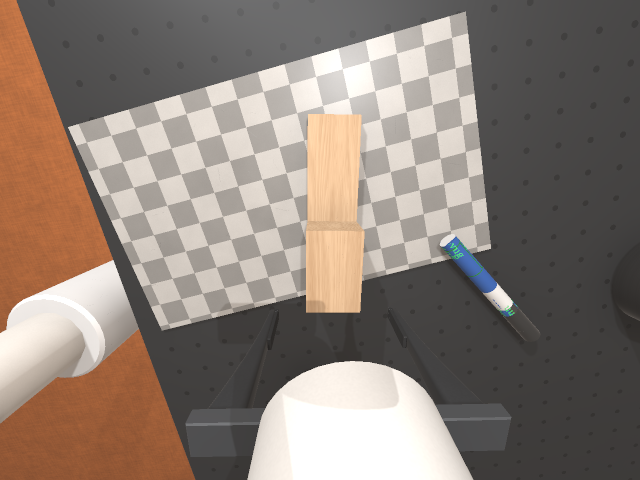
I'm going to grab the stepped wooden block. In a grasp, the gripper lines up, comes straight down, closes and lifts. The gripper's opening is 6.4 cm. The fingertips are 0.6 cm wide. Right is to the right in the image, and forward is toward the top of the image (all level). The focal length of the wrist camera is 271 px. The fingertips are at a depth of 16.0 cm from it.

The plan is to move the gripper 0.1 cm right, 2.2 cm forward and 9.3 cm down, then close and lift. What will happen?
It's held firmly, and lifts cleanly.

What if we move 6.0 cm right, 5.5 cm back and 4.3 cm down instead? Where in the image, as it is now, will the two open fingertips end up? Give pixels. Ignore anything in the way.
[363, 347] and [443, 346]

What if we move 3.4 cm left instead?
[220, 313] and [329, 312]

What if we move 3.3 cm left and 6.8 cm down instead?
[249, 271] and [326, 271]

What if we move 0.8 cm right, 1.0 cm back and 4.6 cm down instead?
[297, 294] and [381, 293]
